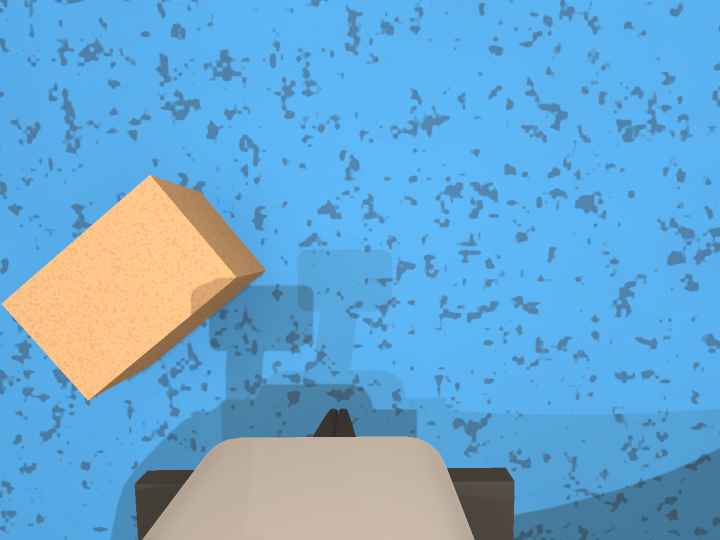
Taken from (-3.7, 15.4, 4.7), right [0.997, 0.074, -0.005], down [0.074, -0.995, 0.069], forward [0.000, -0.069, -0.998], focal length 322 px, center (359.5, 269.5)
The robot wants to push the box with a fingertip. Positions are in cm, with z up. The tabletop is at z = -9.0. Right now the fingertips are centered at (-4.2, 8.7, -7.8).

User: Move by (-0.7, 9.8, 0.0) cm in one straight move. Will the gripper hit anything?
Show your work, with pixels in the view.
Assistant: Path of the gripper's tip: (338, 414) to (337, 165)
Height above the table: 1.2 cm to 1.2 cm
Nothing is in the way.
Answer: No

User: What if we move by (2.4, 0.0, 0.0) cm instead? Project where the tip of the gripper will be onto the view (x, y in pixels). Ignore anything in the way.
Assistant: (397, 419)

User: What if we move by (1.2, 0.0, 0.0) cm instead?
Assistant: (368, 417)
